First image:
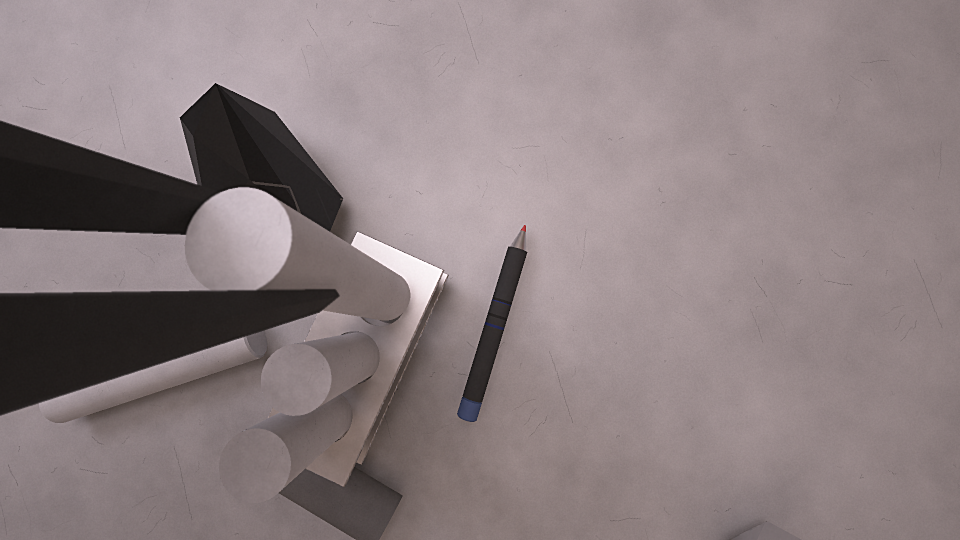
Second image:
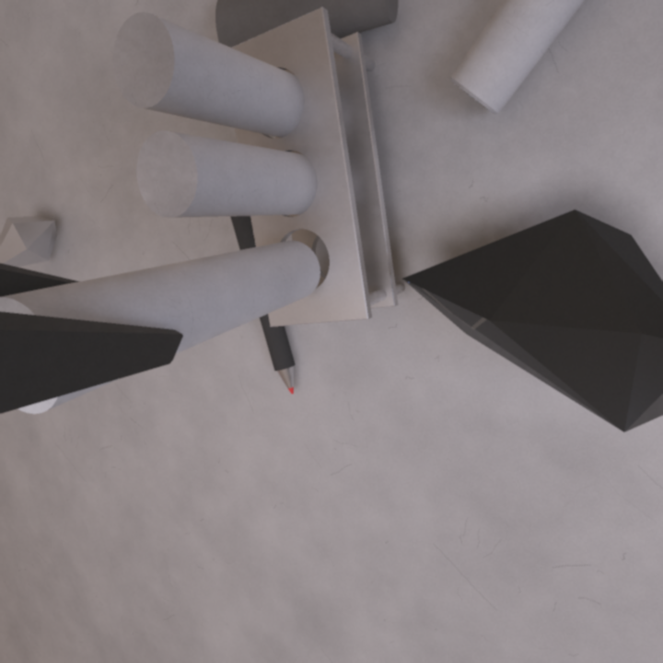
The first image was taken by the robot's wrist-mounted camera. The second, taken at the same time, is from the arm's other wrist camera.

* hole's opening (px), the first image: (380, 300)
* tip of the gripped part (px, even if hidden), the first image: (386, 296)
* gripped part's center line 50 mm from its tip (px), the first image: (348, 281)
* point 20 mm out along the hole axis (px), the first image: (369, 299)
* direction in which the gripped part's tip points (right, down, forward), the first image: [0.06, 0.16, 0.99]
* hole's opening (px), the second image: (302, 260)
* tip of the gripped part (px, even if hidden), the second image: (294, 269)
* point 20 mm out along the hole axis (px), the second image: (273, 265)
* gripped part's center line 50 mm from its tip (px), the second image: (218, 293)
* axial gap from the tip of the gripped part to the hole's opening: 0.28 cm
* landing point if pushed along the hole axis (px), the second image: (298, 269)
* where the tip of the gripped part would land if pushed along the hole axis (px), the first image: (387, 296)
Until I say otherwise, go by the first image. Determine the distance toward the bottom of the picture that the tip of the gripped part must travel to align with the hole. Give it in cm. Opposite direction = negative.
0.18
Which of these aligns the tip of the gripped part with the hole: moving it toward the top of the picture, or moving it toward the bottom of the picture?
down
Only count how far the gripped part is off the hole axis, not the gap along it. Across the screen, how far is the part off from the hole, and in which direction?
3.4 mm to the right
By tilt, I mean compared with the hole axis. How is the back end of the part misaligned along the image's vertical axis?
Tilted up
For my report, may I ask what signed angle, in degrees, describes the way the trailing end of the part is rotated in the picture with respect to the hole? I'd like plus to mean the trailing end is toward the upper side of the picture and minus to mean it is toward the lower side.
+4°
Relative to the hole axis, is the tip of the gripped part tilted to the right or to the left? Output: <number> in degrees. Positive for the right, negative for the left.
3
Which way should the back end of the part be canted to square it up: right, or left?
It should be canted right.
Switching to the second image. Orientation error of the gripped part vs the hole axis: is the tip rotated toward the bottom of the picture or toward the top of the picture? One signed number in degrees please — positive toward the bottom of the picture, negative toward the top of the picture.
-3
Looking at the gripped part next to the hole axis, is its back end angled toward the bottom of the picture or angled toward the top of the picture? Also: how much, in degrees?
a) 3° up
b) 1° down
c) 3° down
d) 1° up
c
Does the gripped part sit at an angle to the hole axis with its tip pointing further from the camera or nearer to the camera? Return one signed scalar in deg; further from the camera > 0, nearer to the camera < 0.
4
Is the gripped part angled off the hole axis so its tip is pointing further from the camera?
yes
